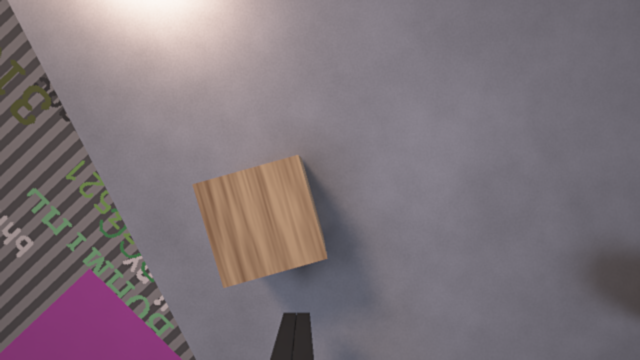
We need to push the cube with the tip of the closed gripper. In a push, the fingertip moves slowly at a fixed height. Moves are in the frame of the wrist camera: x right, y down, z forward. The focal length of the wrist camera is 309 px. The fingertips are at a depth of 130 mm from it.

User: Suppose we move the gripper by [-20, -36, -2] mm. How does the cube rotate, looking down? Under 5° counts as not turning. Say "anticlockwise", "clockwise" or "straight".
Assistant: clockwise

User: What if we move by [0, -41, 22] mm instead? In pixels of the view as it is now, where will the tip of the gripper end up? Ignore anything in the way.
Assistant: [299, 220]

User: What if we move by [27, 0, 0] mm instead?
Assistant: [359, 323]
